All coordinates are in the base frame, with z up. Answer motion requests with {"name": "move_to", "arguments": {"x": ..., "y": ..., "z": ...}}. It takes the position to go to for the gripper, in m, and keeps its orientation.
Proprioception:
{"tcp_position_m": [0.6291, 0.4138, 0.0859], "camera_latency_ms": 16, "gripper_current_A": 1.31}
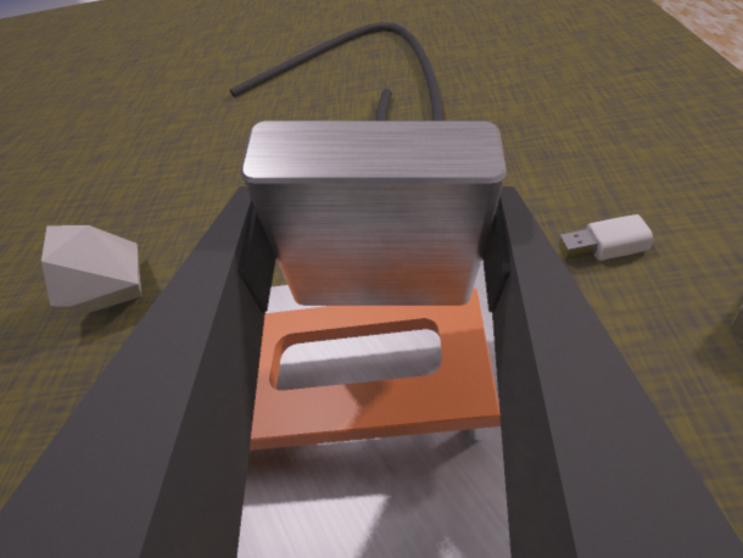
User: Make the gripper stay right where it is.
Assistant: {"name": "move_to", "arguments": {"x": 0.6291, "y": 0.4138, "z": 0.0859}}

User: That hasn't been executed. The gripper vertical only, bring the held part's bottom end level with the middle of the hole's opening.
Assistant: {"name": "move_to", "arguments": {"x": 0.6291, "y": 0.4138, "z": 0.0641}}

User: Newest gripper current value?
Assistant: 1.31 A
